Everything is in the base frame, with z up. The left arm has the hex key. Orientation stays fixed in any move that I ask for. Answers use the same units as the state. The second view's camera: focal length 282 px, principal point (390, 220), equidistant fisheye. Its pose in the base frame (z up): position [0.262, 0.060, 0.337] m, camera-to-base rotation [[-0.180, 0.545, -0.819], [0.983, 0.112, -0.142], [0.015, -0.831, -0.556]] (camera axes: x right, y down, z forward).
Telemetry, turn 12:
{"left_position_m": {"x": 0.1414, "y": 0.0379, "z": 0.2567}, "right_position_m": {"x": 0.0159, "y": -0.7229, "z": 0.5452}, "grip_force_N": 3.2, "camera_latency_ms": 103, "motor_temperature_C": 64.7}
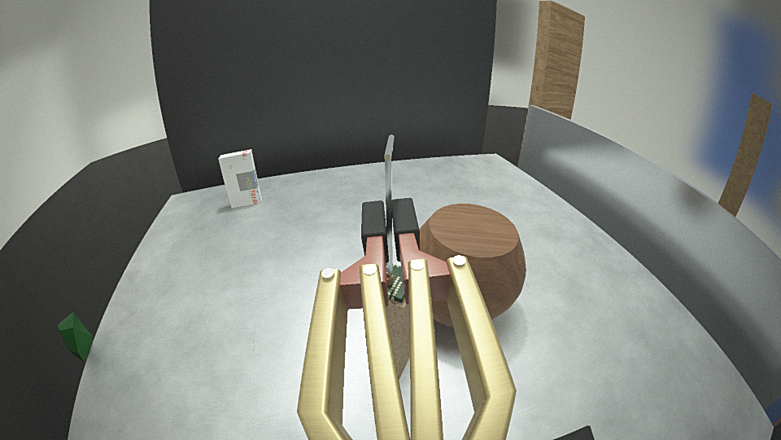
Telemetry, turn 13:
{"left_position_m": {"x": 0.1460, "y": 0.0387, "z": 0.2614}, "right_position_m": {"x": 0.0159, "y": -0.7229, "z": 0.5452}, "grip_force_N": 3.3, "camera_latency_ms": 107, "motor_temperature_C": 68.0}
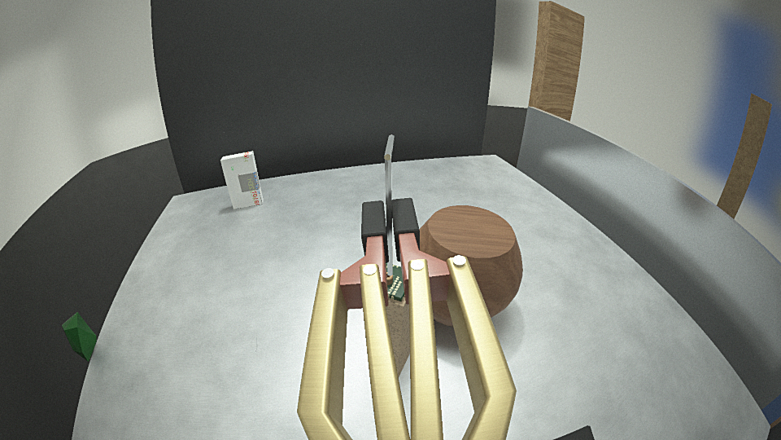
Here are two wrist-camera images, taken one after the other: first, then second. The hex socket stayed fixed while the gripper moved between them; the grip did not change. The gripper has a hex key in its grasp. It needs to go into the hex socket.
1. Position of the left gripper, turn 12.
{"x": 0.1414, "y": 0.0379, "z": 0.2567}
